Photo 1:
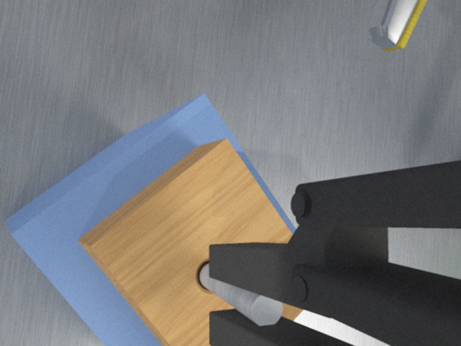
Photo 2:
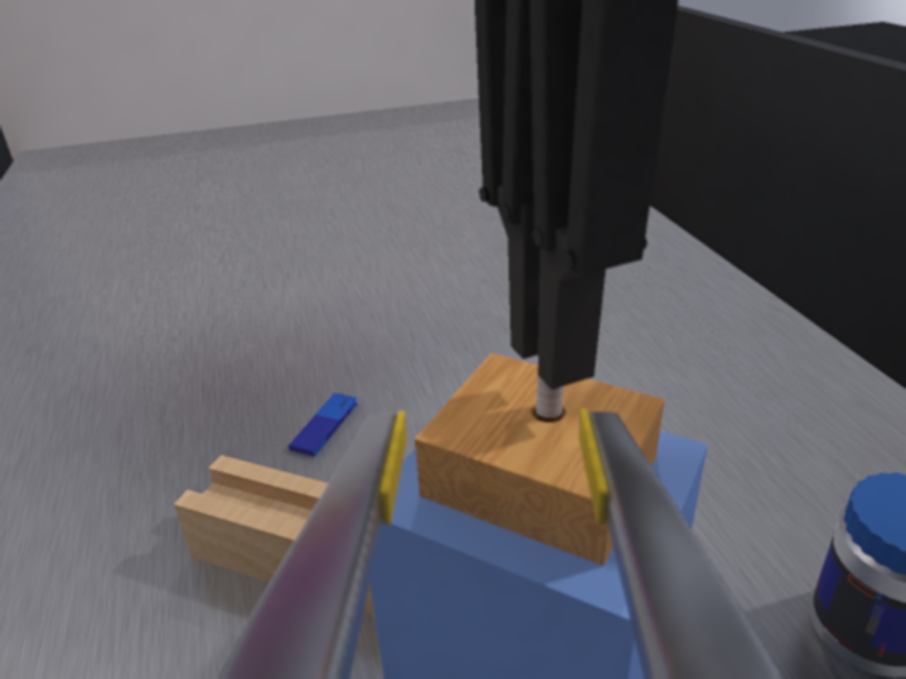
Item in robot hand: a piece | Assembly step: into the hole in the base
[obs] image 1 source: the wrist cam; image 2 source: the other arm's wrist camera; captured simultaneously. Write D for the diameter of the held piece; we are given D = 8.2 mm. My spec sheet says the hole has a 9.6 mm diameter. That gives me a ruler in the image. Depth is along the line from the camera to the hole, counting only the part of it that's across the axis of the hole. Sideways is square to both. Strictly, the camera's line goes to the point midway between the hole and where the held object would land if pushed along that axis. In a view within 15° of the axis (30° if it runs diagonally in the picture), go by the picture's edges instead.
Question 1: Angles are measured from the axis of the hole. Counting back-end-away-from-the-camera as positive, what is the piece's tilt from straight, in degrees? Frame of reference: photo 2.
5 degrees
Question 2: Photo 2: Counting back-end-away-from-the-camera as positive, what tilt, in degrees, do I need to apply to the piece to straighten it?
-5 degrees
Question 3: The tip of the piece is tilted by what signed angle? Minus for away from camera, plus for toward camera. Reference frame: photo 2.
+5°
